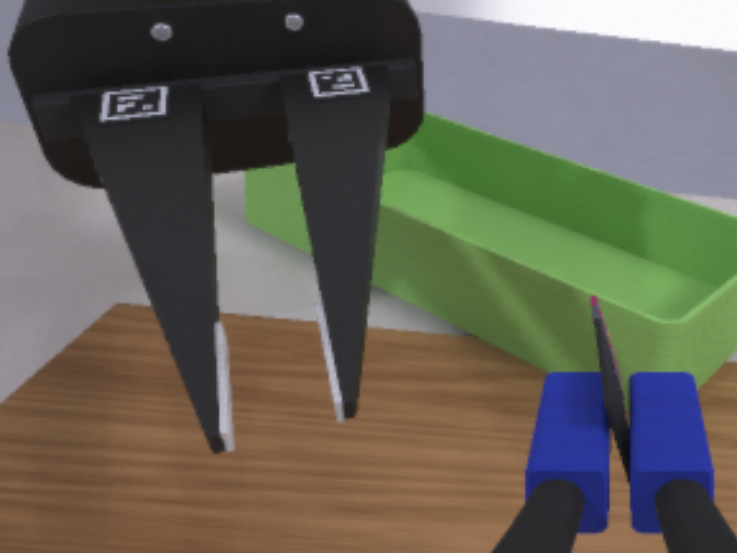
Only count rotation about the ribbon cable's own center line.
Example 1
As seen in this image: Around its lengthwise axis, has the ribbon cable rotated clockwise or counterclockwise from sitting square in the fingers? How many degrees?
16° counterclockwise
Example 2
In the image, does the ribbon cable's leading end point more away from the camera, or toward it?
Away
